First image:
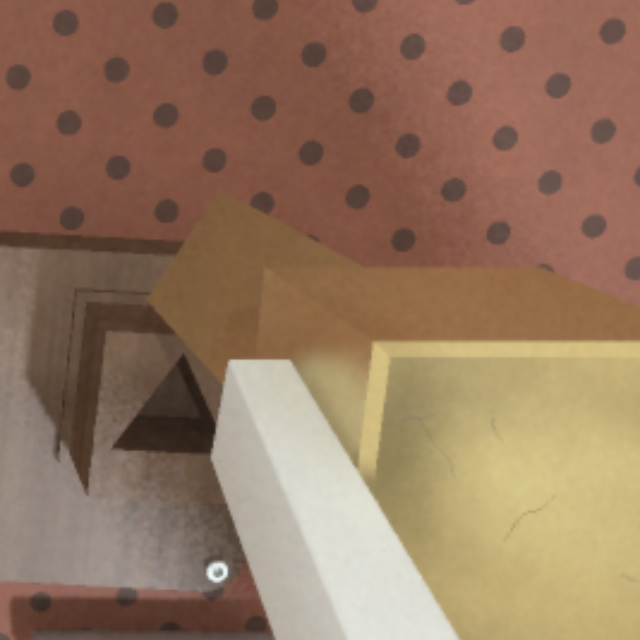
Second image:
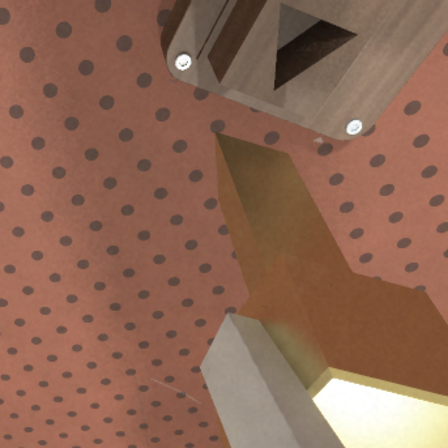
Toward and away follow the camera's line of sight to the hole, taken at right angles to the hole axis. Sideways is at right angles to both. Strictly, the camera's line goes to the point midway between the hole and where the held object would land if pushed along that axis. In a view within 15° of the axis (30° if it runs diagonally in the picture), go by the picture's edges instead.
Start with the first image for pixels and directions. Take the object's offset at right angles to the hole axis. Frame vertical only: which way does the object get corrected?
Toward the bottom
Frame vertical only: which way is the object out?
Toward the top
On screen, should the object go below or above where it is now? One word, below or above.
below
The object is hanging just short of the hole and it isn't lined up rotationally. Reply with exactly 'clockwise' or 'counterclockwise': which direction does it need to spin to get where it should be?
clockwise
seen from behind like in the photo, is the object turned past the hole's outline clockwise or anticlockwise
anticlockwise
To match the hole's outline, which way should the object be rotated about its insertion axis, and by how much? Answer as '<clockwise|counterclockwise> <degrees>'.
clockwise 3
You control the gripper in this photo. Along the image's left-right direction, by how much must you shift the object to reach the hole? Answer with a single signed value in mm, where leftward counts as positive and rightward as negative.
+2.3 mm
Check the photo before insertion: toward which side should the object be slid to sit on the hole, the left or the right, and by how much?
The left, 2.3 mm
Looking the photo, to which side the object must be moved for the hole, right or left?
Left
